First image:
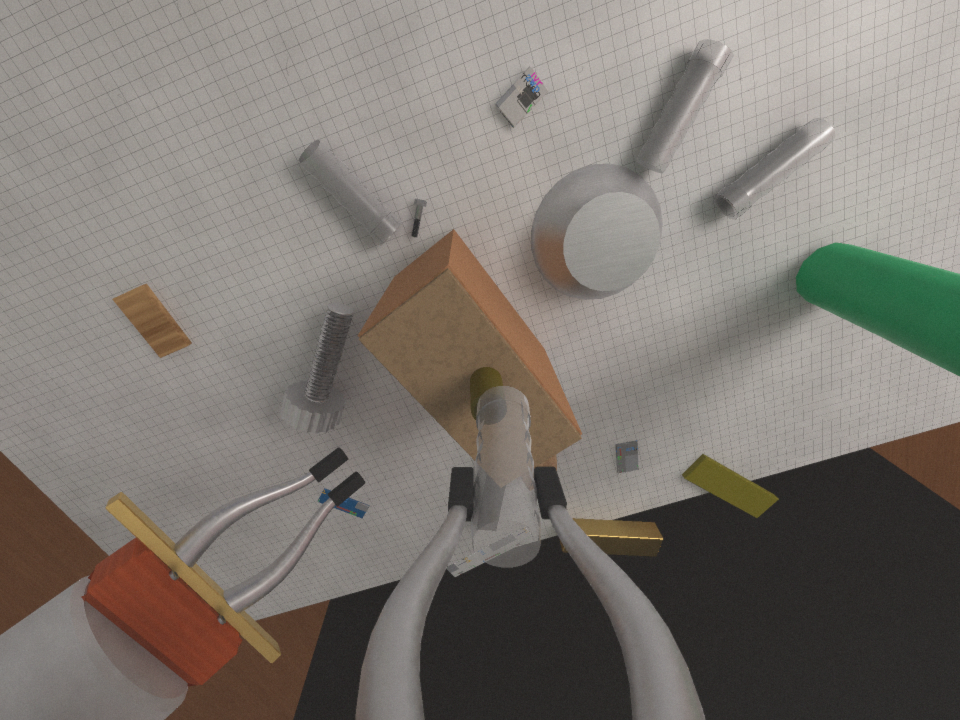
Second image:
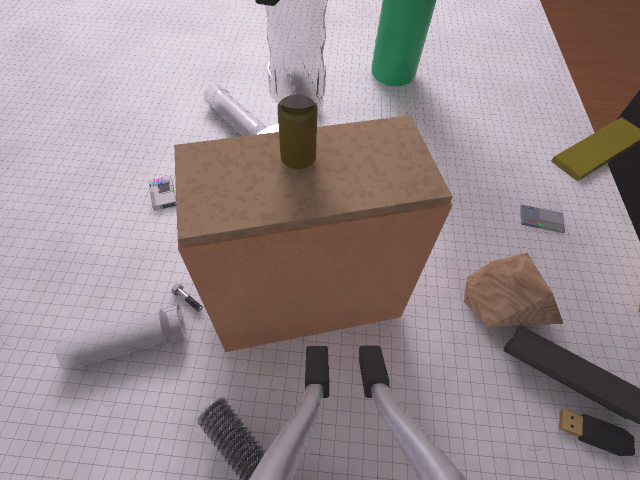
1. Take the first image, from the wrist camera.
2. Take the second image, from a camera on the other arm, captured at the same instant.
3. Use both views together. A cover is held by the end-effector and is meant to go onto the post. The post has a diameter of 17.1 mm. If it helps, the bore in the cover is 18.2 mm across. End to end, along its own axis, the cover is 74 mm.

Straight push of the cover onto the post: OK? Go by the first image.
No. Tilt the cover's back end 4° right, pivoting on its leading end. Shift the cover 6.6 mm left and 2.3 mm away from the camera. Then push it straight on.

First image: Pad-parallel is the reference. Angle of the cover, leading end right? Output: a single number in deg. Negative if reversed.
2
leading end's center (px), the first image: [503, 407]
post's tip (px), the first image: [489, 411]
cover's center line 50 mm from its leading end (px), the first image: [504, 486]
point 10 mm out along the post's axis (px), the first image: [490, 422]
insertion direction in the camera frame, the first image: [-0.04, -0.42, 0.91]
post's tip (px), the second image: [297, 104]
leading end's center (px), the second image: [297, 89]
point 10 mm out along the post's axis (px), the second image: [296, 84]
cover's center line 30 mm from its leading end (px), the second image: [296, 22]
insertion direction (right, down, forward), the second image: [-0.03, 0.56, 0.83]
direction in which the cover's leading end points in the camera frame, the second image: [-0.04, 0.49, 0.87]
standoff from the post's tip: 2.5 mm
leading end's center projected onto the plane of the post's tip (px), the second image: [297, 94]
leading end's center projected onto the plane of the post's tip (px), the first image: [502, 405]
